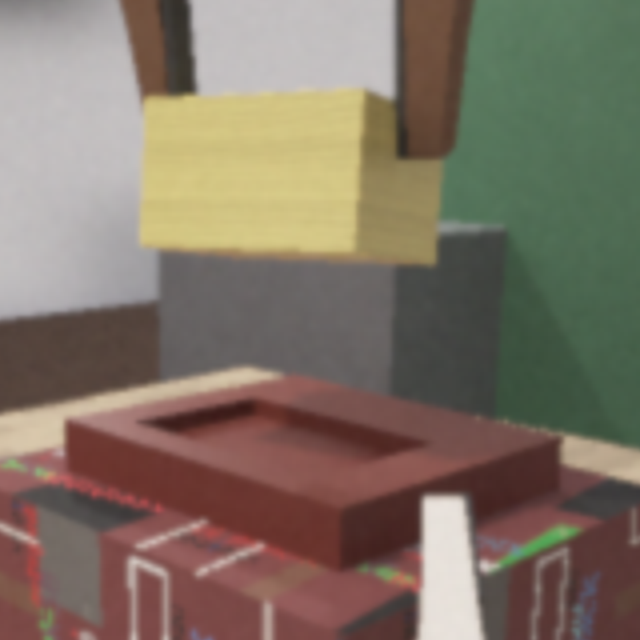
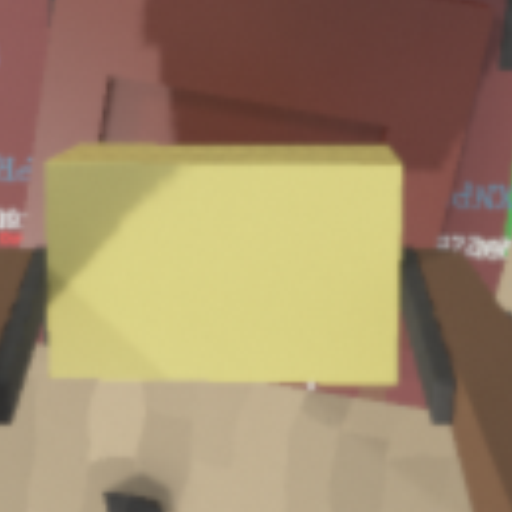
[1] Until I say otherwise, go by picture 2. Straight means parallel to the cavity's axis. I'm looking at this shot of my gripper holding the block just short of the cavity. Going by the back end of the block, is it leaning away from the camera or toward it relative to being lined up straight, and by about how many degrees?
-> Toward the camera, 8°
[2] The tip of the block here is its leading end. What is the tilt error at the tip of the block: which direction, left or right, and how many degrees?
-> Right, 3°
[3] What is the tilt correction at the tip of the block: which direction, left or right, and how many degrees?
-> Left, 3°
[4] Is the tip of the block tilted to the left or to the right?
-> The tip is tilted to the right.
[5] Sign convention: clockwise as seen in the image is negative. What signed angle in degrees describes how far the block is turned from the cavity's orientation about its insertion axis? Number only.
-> 10
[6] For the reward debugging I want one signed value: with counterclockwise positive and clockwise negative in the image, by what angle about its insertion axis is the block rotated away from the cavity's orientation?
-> 10°
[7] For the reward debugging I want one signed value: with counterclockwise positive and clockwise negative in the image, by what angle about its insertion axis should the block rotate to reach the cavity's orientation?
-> -10°
